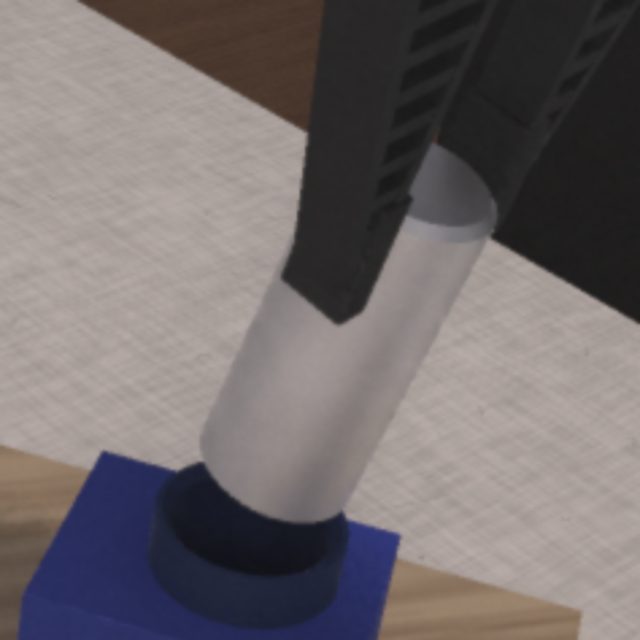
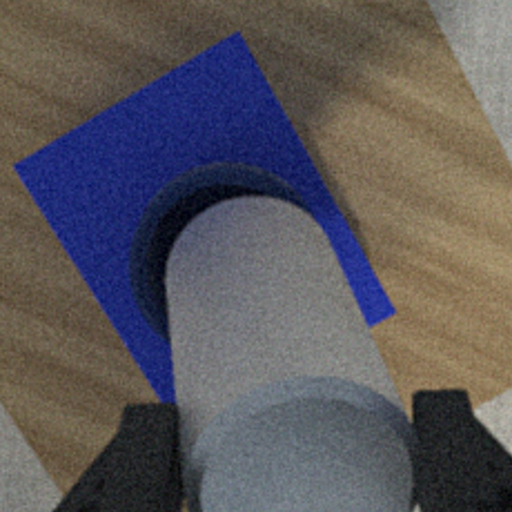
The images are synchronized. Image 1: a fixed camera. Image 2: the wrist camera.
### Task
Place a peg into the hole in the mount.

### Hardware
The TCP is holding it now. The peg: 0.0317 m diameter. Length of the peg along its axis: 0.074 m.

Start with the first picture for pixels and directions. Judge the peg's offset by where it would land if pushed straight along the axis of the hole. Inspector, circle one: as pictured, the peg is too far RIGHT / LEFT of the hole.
Right

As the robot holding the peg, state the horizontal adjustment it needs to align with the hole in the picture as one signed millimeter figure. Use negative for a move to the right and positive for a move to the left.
+2 mm

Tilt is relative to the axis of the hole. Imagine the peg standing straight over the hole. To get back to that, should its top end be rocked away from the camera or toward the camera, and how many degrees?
Away from the camera, 3.8 degrees.

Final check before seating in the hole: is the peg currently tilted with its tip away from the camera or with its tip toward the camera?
It is tilted with its tip 3.8° away from the camera.

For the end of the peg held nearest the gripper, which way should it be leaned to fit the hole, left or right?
left

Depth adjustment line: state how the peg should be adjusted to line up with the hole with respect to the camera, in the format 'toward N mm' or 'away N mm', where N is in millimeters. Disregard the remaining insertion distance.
toward 4 mm

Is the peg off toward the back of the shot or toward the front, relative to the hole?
Toward the back

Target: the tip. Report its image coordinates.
(272, 470)

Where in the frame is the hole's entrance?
(251, 516)

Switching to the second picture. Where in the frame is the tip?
(251, 274)

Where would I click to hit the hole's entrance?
(228, 267)

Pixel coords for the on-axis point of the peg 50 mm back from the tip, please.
(284, 402)

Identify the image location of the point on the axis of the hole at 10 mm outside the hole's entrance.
(228, 276)

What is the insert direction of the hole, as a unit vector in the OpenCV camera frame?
[-0.04, -0.24, 0.97]

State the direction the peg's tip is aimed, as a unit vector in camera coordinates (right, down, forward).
[-0.12, -0.43, 0.89]

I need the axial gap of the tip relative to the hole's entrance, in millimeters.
10 mm

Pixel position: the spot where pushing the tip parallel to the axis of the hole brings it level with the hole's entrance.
(249, 265)

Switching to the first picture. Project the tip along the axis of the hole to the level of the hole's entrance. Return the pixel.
(265, 508)

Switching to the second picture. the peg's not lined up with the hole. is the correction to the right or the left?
to the left

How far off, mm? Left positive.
-4 mm

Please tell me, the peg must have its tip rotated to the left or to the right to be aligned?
To the right.

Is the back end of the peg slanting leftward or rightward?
It slants rightward.
